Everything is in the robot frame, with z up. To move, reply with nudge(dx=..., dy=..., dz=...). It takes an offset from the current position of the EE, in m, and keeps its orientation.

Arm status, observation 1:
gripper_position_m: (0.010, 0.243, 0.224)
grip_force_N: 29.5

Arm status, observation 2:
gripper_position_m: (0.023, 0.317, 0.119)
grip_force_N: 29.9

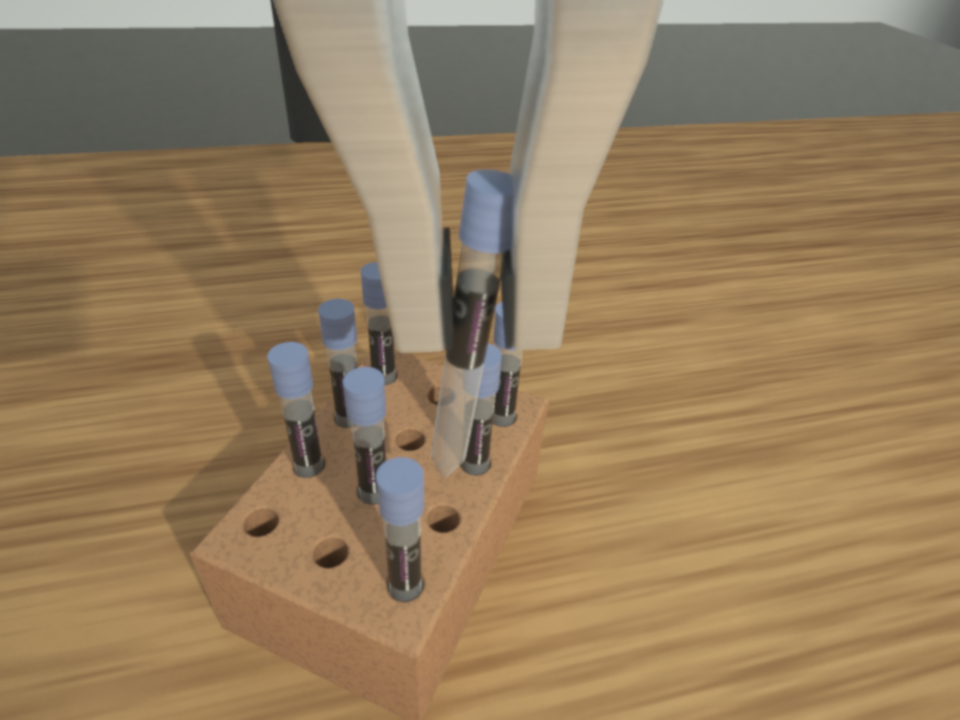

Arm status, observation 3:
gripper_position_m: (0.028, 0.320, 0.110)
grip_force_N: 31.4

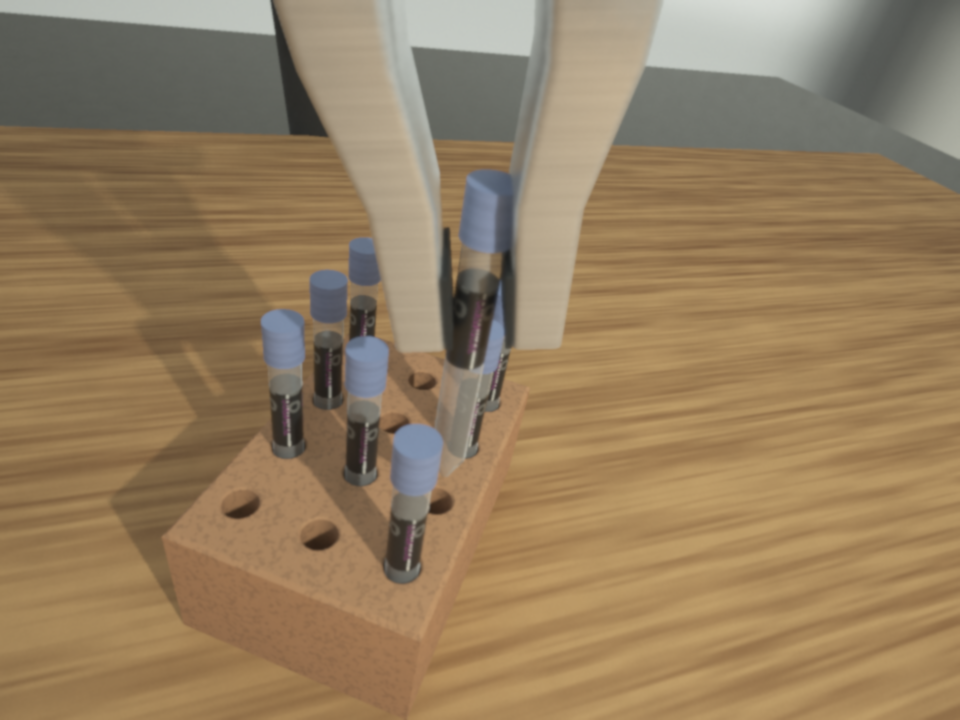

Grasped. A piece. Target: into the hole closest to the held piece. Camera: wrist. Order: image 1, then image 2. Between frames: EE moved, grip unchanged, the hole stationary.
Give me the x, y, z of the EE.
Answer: (0.028, 0.320, 0.110)

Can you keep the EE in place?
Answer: nudge(dx=0.000, dy=0.000, dz=0.000)
